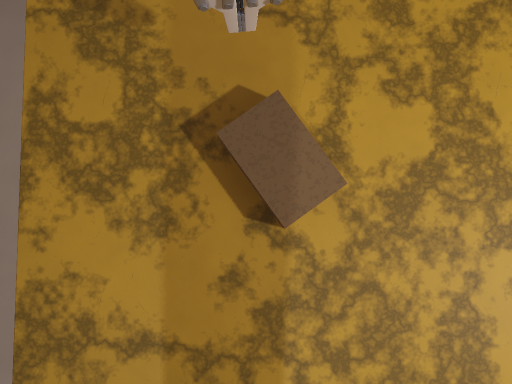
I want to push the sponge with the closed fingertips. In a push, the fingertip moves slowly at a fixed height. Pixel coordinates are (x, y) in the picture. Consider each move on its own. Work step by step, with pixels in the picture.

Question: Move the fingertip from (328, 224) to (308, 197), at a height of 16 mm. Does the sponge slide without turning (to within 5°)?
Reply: Center of mass: (280, 160)
The line of the push goes through the center of mass.
That leaves almost no lever to turn it.
Answer: Yes

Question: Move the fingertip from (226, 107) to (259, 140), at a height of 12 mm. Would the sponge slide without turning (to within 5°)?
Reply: Center of mass: (280, 160)
The line of the push goes through the center of mass.
That leaves almost no lever to turn it.
Answer: Yes

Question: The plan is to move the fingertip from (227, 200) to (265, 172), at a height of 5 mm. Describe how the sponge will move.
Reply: Center of mass: (280, 160)
The line of the push goes through the center of mass.
That leaves almost no lever to turn it.
Answer: It slides along with almost no turn.

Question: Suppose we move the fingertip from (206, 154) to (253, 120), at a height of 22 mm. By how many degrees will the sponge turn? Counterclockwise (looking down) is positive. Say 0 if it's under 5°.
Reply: Center of mass: (280, 160)
Looking along the push, its line passes 38 mm left of the center of mass.
Pushing on the left turns it clockwise.
Answer: -31

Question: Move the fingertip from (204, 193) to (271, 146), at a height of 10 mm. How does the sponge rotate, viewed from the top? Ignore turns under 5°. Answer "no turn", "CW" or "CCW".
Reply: Center of mass: (280, 160)
Looking along the push, its line passes 14 mm left of the center of mass.
Pushing on the left turns it clockwise.
Answer: CW

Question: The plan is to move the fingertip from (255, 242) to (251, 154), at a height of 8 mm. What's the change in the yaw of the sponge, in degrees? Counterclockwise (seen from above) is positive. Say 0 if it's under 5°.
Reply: Center of mass: (280, 160)
Looking along the push, its line passes 24 mm left of the center of mass.
Pushing on the left turns it clockwise.
Answer: -15

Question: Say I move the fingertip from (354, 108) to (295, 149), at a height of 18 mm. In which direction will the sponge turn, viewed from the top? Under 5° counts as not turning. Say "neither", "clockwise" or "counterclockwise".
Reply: Center of mass: (280, 160)
The line of the push goes through the center of mass.
That leaves almost no lever to turn it.
Answer: neither
